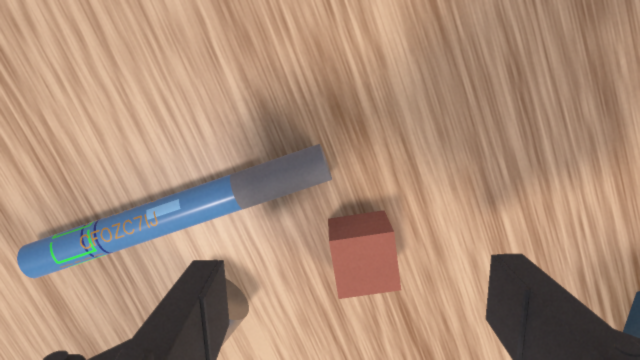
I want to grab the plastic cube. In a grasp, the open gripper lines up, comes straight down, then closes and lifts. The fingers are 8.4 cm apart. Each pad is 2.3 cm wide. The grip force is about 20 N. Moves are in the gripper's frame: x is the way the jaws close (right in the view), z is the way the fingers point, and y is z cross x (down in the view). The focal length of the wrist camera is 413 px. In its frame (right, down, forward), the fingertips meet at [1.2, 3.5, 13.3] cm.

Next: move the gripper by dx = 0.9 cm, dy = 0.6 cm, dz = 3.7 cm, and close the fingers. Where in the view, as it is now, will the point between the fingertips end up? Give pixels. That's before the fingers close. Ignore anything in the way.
[370, 256]

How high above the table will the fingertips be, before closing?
2.2 cm

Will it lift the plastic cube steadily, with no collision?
Yes
